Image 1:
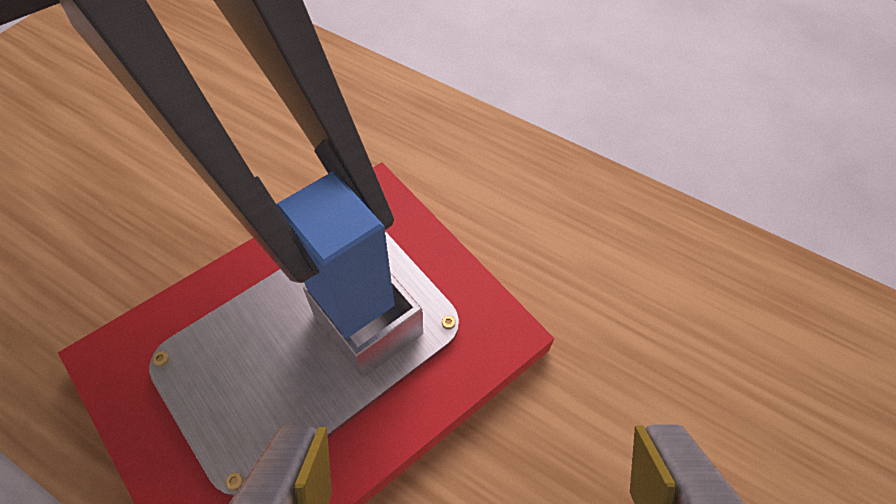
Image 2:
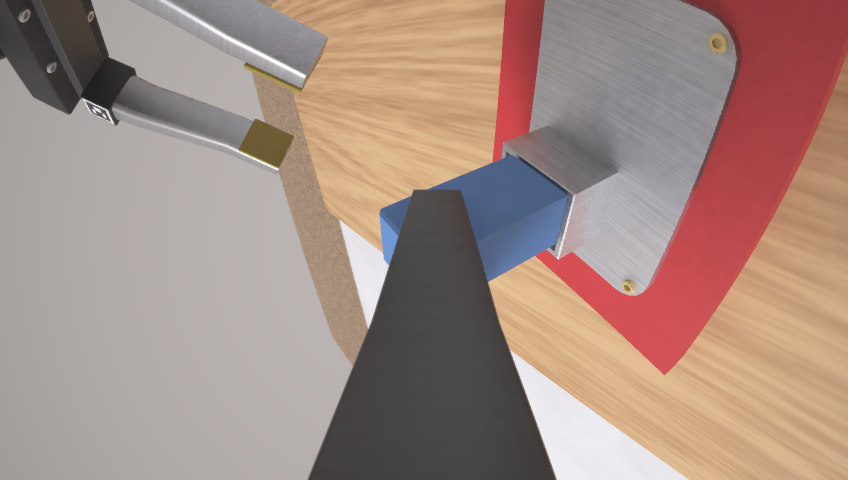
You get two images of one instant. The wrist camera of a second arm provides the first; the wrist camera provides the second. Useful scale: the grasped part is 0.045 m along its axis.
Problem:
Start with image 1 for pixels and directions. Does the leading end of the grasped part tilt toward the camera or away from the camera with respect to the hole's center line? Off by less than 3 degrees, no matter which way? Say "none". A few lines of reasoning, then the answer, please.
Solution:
Leading end at (350, 297)
30 mm back along its center line: (336, 246)
If it were straight, that would be at (337, 246)
The difference has a component of 0.3 px toward the camera
At about 3.12 px/mm, that's 0.3 / 3.12 = 0.1 mm
Its rear end leans asin(0.1 / 30) = 0° that way
Final answer: none
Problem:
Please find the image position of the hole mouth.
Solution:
(362, 297)
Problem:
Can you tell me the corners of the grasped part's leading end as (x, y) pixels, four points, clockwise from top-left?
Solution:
(310, 289), (352, 261), (390, 306), (347, 336)
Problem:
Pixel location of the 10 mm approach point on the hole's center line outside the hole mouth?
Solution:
(358, 282)
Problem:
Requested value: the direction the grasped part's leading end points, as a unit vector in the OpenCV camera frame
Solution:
[-0.02, 0.52, 0.85]
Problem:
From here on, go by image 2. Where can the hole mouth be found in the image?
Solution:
(530, 201)
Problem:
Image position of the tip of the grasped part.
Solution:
(536, 197)
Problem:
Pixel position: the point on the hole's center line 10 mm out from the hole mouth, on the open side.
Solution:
(505, 213)
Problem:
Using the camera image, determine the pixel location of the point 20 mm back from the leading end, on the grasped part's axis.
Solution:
(483, 223)
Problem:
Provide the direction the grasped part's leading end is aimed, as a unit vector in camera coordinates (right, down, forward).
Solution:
[0.83, -0.39, 0.39]
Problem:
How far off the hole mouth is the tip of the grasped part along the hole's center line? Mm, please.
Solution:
0.2 mm
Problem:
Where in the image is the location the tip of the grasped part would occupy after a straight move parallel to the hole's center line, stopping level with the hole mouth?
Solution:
(537, 197)
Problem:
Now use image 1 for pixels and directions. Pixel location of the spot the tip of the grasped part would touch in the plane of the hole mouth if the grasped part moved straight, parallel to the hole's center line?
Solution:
(350, 297)
